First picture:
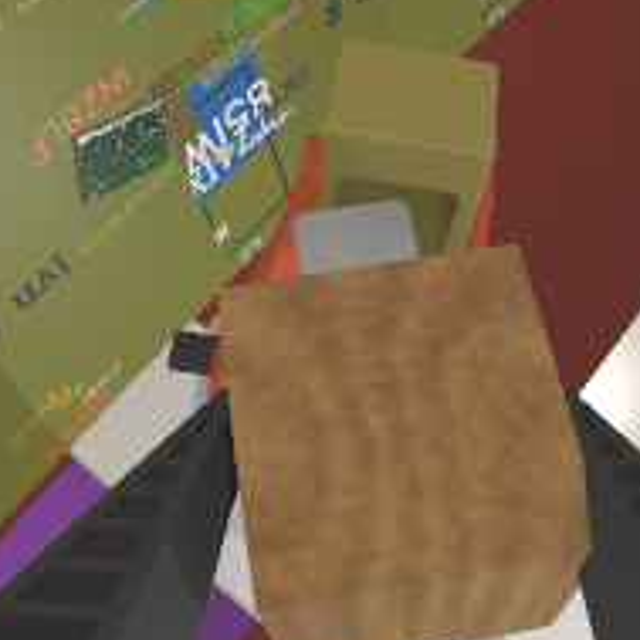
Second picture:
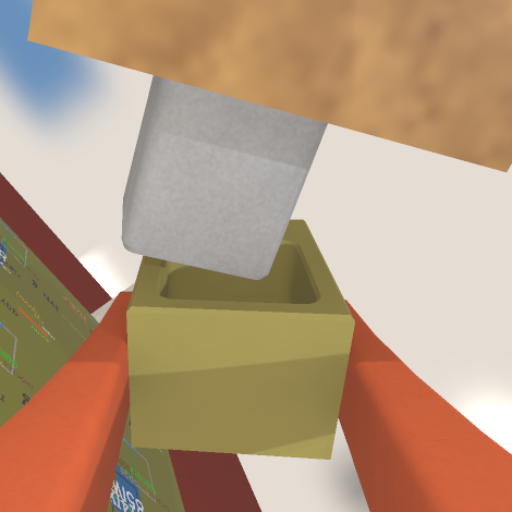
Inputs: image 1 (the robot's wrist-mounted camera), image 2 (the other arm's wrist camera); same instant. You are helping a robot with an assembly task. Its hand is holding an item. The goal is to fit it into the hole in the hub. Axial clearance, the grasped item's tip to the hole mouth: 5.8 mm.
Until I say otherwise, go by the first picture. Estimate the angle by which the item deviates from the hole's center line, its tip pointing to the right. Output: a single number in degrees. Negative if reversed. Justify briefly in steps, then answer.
Tip at x=351, y=239
50 mm back along its center line: x=390, y=434
If it were straight, that would be at x=325, y=436
The difference has a component of 65.0 px to the right
At about 4.94 px/mm, that's 65.0 / 4.94 = 13.2 mm
Its rear end leans asin(13.2 / 50) = 15° that way, so its tip points to the left
Answer: -15
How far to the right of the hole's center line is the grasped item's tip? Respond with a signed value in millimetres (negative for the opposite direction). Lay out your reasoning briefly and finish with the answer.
Tip at x=351, y=239, hole at x=392, y=222
Gap along the axis ≈ 5.8 mm
Pushed straight in, it lands at x=354, y=219
Its miss has a component of 38.3 px to the left
Scale that way ≈ 4.28 px/mm
Offset = 38.3 / 4.28 = 8.9 mm
Answer: -8.9
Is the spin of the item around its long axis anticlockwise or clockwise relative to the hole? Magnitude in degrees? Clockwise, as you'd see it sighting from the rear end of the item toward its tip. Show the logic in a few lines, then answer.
Across its tip, its midline runs from x=299, y=247 to x=403, y=231
Matched to the hole, that would run from x=299, y=242 to x=402, y=236
So it's rolled about 8° anticlockwise
Answer: 8° anticlockwise
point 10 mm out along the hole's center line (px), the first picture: x=388, y=257
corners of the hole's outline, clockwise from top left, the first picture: x=341, y=176, x=460, y=196, x=438, y=264, x=330, y=247
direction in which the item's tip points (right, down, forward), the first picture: [-0.18, -0.86, 0.48]
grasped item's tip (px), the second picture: x=187, y=238
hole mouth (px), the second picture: x=234, y=265
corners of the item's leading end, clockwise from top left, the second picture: x=124, y=202, x=236, y=228, x=264, y=282, x=123, y=251
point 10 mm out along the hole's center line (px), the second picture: x=237, y=216
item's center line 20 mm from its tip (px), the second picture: x=220, y=132
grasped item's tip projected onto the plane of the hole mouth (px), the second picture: x=187, y=266
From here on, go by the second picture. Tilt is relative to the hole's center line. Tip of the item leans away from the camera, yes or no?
No
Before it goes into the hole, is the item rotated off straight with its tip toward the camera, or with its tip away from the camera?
It's rotated with its tip toward the camera.
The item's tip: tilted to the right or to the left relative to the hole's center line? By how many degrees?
15° left
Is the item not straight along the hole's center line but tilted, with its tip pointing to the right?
no
